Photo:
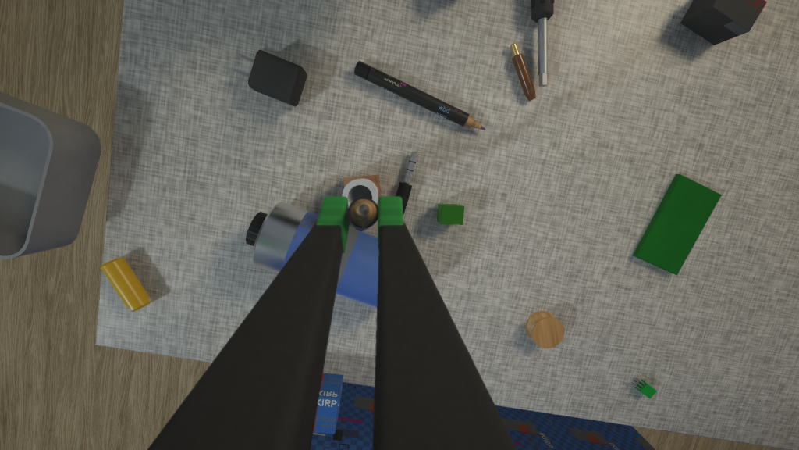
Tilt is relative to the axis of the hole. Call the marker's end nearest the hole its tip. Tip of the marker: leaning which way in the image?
Left
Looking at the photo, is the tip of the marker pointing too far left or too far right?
It's pointing too far left.
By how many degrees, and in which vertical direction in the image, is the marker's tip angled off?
10° down
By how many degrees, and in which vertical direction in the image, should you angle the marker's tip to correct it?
10° up
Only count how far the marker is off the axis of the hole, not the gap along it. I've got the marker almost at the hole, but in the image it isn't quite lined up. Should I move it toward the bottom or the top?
top
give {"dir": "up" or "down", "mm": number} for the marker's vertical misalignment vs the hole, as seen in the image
{"dir": "down", "mm": 18}
